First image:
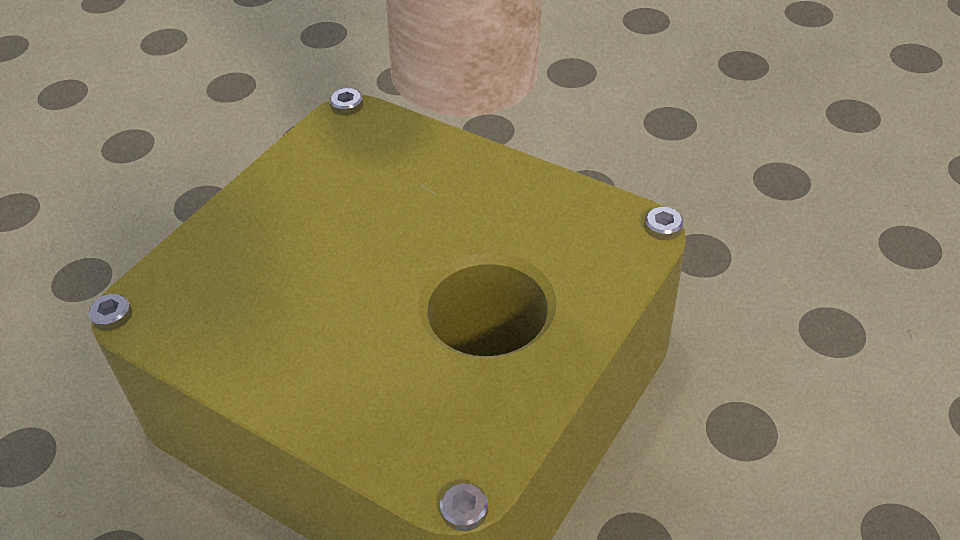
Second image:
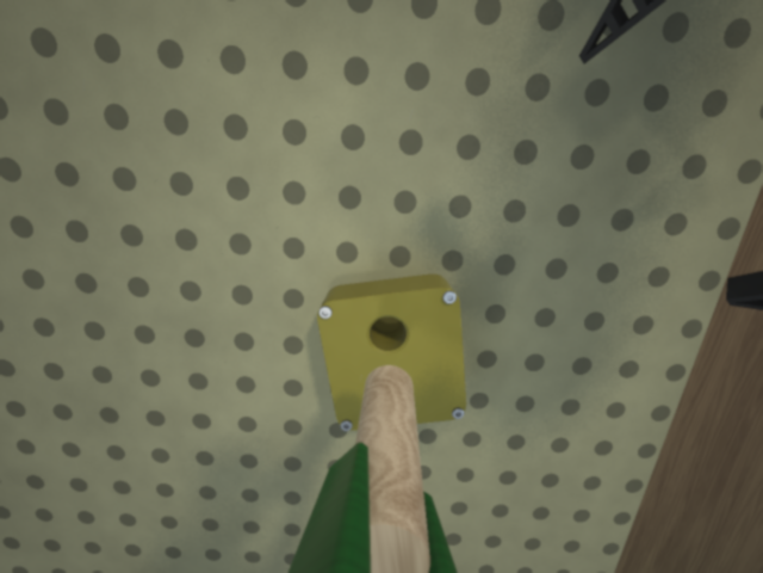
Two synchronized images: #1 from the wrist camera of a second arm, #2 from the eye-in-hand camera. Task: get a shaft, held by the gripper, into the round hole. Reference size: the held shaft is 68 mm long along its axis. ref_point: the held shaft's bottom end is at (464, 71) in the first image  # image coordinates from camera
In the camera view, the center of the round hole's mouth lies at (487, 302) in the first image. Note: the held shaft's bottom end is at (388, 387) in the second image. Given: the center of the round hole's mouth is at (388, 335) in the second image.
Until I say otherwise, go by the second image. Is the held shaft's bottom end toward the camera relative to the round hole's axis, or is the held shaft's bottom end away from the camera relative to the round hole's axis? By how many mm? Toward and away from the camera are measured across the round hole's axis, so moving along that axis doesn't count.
2.4 mm away
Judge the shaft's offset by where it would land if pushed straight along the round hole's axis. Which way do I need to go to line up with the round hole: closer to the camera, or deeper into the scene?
Closer to the camera.
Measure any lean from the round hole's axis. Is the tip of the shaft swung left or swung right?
It's swung right.
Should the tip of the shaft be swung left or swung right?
It should be swung left.
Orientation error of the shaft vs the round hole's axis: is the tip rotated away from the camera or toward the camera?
Away
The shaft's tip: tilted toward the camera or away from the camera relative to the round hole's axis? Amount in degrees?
2° away
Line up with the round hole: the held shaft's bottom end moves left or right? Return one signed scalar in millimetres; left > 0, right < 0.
-0.6
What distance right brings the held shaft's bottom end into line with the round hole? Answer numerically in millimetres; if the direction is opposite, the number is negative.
0.6
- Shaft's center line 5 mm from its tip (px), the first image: (464, 39)
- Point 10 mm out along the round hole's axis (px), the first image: (485, 261)
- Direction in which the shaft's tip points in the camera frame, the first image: [-0.01, 0.68, 0.73]
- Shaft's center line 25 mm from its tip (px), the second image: (387, 427)
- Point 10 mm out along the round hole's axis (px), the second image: (388, 343)
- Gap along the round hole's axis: 45.5 mm
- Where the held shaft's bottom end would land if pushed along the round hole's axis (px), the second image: (387, 339)
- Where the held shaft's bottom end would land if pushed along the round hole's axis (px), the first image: (477, 294)
